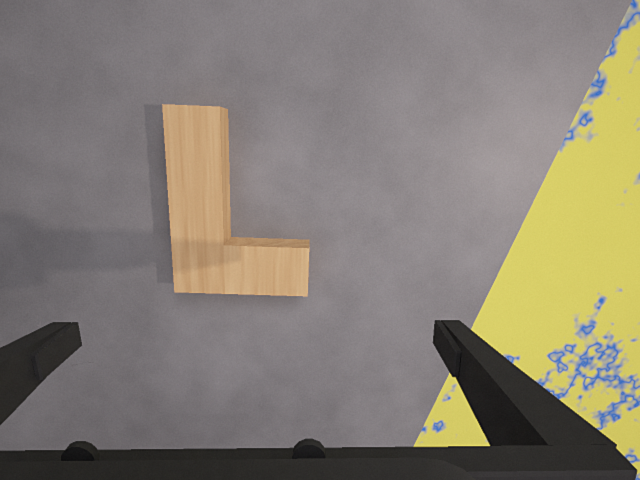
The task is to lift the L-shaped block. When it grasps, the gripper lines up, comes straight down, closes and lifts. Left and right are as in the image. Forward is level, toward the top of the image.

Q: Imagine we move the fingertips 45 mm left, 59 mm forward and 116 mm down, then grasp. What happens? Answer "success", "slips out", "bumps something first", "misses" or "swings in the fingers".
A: success
